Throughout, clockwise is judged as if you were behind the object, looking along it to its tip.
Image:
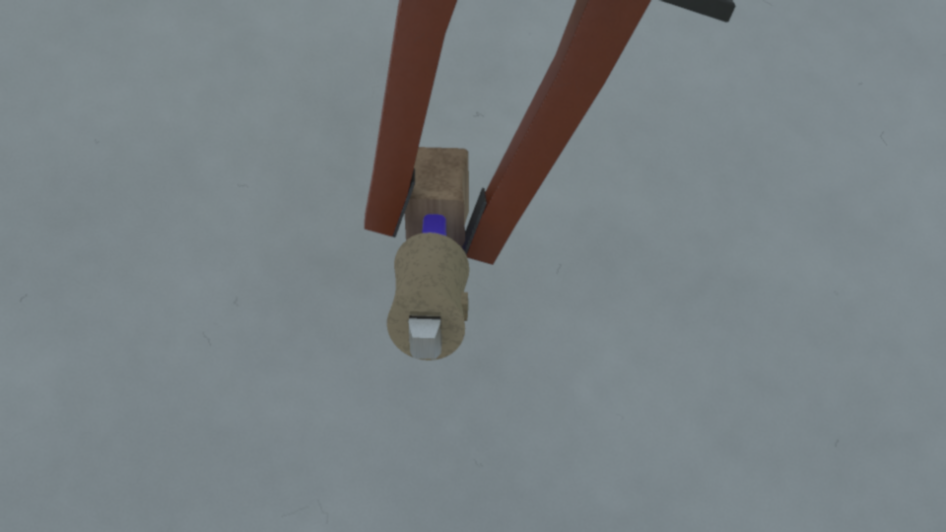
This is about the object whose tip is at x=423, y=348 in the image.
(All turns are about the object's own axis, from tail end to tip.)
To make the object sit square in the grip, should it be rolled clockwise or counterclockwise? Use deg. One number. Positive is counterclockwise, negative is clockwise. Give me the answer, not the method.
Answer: +19
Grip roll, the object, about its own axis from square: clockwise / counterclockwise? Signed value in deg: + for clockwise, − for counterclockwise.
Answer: +19
